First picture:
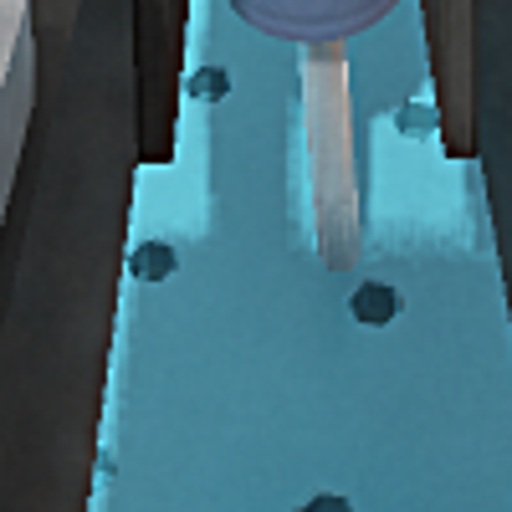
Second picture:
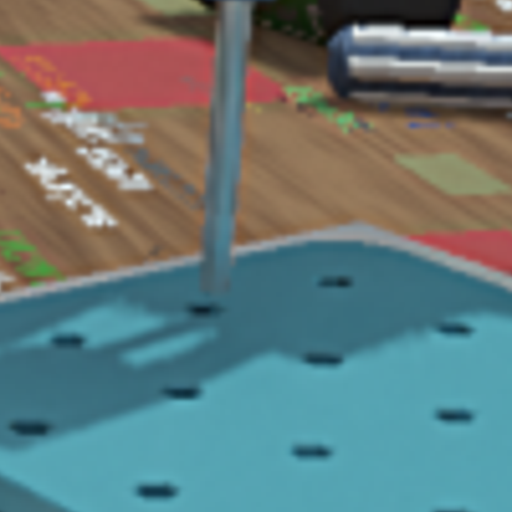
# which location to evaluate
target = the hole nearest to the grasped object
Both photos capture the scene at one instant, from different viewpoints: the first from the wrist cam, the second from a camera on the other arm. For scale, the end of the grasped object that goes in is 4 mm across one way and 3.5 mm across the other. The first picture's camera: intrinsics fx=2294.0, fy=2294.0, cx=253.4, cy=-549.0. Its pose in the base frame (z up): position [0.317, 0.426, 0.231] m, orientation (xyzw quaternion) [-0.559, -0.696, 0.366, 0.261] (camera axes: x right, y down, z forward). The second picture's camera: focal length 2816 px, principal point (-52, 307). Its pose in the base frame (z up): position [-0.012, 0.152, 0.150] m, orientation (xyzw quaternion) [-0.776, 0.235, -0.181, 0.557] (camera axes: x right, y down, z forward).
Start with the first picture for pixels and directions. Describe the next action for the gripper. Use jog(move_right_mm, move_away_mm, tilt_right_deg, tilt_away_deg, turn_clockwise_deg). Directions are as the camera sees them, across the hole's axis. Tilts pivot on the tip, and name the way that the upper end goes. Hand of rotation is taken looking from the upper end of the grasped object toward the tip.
jog(3.1, -2.4, 2, 0, 14)
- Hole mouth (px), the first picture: (375, 301)
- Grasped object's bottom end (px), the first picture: (340, 256)
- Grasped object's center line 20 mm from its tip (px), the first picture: (328, 117)
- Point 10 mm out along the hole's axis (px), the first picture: (374, 236)
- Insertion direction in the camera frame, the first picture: [0.05, 0.80, 0.60]
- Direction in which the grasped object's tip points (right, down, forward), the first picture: [0.07, 0.81, 0.59]
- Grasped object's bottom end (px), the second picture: (214, 290)
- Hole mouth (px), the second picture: (204, 308)
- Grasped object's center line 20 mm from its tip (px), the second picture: (225, 129)
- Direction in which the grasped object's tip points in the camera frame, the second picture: [-0.04, 0.94, 0.34]
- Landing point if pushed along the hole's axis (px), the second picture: (212, 319)
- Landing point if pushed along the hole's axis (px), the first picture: (341, 279)
